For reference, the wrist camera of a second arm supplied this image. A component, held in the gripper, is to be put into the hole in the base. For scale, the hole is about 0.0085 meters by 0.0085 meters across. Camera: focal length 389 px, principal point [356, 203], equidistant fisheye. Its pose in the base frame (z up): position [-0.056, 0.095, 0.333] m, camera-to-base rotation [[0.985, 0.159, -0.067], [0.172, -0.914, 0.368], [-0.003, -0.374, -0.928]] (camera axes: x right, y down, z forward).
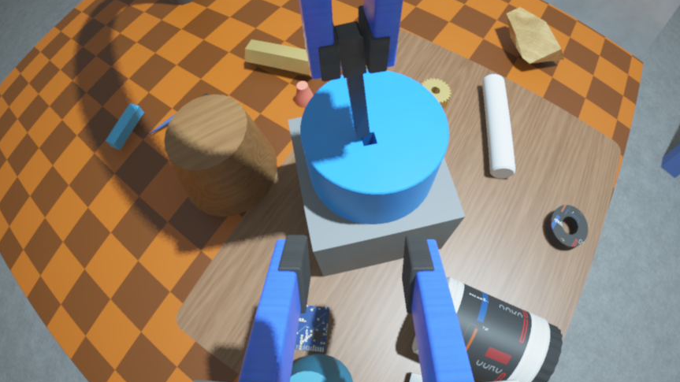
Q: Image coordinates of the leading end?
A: [362, 131]

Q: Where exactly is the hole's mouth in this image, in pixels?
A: [368, 138]

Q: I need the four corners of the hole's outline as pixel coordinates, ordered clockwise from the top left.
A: [360, 134], [374, 131], [377, 143], [363, 146]

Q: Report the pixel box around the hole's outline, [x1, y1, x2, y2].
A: [360, 131, 377, 146]

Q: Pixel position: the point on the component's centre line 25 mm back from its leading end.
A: [358, 107]

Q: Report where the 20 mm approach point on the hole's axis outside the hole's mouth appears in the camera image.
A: [369, 119]

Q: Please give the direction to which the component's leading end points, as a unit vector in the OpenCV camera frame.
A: [0.09, 0.36, 0.93]

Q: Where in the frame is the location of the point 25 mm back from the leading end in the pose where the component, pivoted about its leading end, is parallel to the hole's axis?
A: [362, 106]

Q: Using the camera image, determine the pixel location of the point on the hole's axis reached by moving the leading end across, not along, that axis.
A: [369, 134]

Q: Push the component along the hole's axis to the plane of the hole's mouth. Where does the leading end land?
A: [362, 136]

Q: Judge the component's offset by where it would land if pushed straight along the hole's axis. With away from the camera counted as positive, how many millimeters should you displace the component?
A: -1.8 mm

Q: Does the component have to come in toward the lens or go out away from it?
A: in

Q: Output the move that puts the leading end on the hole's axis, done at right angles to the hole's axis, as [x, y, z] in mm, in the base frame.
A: [4.1, -1.3, 0.0]

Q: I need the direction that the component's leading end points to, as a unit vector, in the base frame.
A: [0.08, 0.03, -1.00]

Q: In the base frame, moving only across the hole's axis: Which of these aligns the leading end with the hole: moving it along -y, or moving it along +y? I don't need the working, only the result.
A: -y

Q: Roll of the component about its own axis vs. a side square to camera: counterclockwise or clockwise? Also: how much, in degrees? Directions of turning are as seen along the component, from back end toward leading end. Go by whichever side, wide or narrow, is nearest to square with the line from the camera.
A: 5.9 deg counterclockwise

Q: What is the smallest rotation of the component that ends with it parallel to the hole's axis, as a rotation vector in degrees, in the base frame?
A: [-2, 5, 0]

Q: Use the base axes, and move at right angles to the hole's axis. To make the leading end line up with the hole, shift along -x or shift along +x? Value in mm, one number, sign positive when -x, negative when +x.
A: -4.1

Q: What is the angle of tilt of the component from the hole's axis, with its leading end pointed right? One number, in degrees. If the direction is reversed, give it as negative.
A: 5.0

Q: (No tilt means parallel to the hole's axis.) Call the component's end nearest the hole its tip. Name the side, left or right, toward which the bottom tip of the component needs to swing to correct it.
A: left

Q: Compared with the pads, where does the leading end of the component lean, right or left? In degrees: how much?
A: 5.1 deg right
